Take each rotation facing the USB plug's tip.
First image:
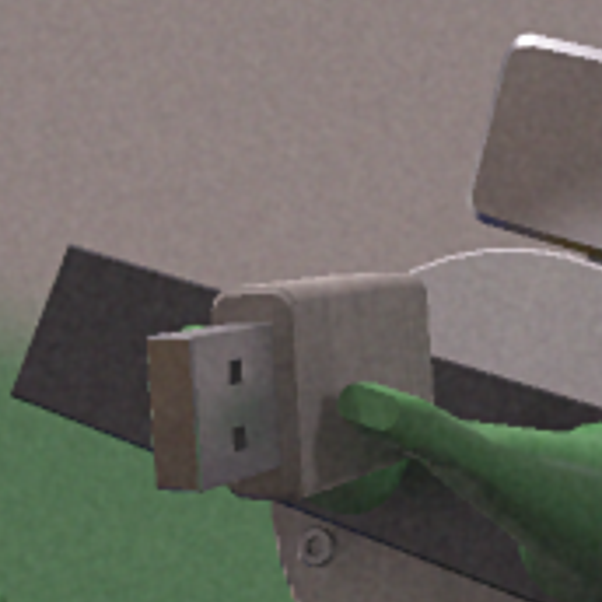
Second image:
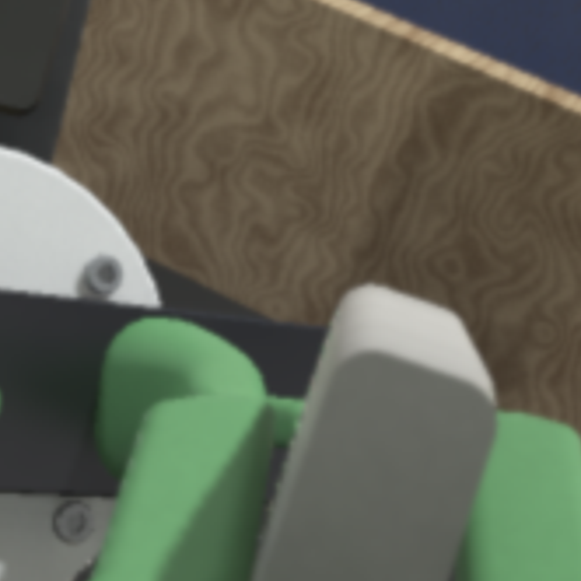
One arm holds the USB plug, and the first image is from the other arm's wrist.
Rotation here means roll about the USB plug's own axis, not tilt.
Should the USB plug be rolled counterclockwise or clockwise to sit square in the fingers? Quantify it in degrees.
16° clockwise
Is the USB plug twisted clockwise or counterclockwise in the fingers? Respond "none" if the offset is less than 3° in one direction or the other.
Counterclockwise
